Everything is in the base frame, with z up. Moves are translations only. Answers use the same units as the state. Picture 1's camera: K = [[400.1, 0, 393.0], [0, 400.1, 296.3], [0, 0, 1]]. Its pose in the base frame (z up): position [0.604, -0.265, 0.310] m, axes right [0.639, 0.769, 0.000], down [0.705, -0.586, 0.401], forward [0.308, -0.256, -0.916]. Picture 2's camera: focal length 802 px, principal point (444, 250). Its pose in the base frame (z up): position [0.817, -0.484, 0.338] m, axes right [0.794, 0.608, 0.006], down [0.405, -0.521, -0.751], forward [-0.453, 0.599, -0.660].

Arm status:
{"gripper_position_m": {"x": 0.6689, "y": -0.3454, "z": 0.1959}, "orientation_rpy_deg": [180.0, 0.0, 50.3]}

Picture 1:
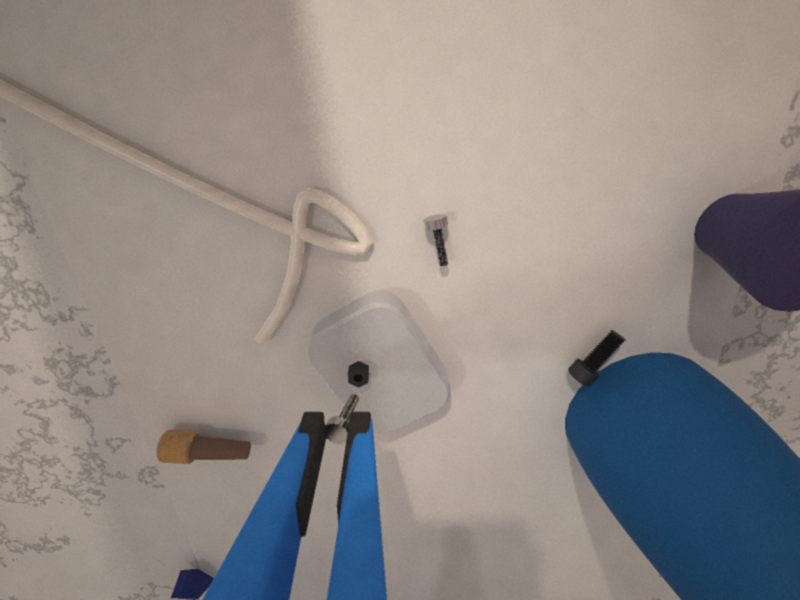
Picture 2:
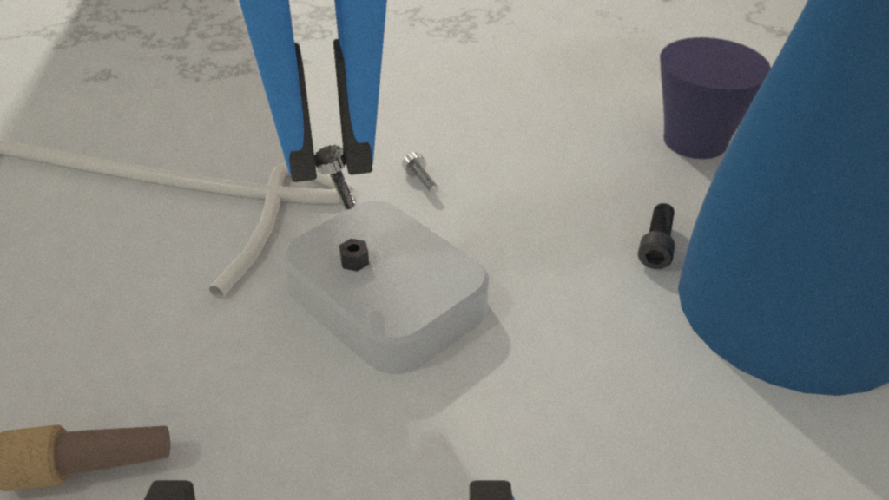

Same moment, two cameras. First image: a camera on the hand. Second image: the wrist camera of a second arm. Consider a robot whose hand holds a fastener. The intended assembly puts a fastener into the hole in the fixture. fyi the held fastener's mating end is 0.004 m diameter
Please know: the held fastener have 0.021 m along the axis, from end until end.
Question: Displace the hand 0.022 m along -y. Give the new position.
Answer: {"x": 0.6689, "y": -0.3674, "z": 0.1959}

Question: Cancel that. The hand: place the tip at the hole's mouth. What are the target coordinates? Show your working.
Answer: Now at {"x": 0.6689, "y": -0.3454, "z": 0.1959}
Move by {"x": 0.0015, "y": -0.0014, "z": -0.0159}
x: 0.6689 + 0.0015 = 0.6704
y: -0.3454 - 0.0014 = -0.3468
z: 0.1959 - 0.0159 = 0.1800
Answer: {"x": 0.6704, "y": -0.3468, "z": 0.1800}
